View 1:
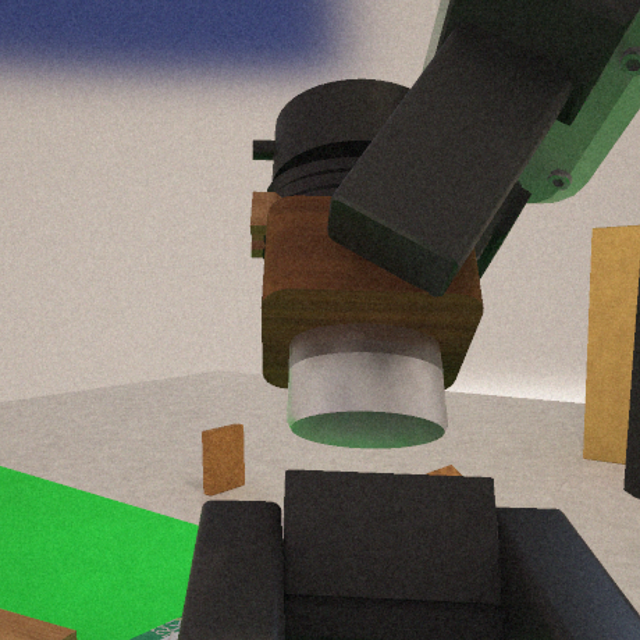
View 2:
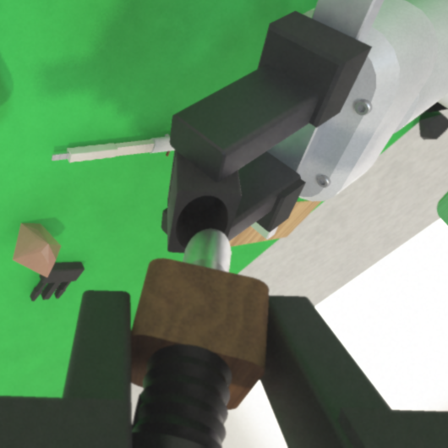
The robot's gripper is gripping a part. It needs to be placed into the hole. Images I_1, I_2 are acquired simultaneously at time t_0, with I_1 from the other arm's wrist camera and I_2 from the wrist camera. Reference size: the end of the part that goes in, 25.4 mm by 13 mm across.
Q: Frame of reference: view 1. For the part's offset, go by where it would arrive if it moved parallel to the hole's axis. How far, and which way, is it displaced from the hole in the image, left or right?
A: 2 mm left

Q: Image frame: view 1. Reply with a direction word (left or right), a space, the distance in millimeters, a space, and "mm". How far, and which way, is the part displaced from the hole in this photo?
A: left 2 mm

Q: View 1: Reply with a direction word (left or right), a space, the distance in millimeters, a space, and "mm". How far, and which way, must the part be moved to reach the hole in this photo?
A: right 2 mm

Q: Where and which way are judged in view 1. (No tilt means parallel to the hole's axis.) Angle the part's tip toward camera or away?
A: away

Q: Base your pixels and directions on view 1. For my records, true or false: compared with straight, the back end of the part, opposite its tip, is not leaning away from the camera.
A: False

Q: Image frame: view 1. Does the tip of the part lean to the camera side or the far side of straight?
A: It leans to the camera side, by 10.8°.

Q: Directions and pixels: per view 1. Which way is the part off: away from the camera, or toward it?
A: toward
